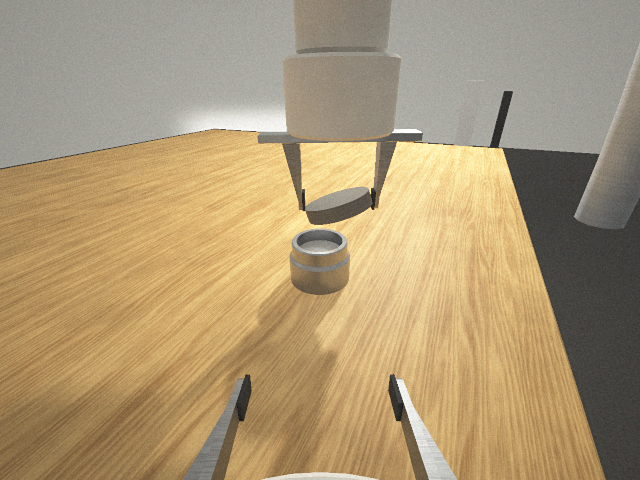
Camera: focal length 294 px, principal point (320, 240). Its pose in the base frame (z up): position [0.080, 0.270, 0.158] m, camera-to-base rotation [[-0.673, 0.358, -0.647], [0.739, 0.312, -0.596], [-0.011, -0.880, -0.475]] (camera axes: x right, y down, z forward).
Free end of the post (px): (319, 240)
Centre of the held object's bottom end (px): (340, 211)
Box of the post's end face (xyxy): [292, 228, 346, 254]
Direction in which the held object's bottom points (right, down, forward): [0.30, 0.90, 0.33]
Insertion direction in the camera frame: [0.01, 0.88, 0.48]
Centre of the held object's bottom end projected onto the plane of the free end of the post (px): (339, 239)
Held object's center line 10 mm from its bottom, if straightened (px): (340, 200)
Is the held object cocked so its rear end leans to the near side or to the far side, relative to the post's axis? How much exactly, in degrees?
8° to the far side
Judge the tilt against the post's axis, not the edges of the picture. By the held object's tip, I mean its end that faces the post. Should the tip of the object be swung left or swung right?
It should be swung left.
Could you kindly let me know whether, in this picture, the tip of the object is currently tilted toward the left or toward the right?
The tip is tilted toward the right.
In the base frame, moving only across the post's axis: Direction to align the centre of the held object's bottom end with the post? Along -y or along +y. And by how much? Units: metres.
0.0125 m -y
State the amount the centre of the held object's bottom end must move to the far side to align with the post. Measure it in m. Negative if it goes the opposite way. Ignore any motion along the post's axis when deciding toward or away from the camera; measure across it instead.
-0.0009
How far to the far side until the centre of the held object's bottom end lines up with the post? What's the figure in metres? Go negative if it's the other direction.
-0.0009
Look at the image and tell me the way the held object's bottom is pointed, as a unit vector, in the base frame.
[-0.09, 0.31, -0.95]
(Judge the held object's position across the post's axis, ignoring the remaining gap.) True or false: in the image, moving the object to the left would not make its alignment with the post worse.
True
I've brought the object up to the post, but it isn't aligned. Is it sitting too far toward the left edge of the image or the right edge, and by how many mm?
The right edge, 17.2 mm
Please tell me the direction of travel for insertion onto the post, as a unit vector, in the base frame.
[0.00, 0.00, -1.00]
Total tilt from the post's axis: 19°
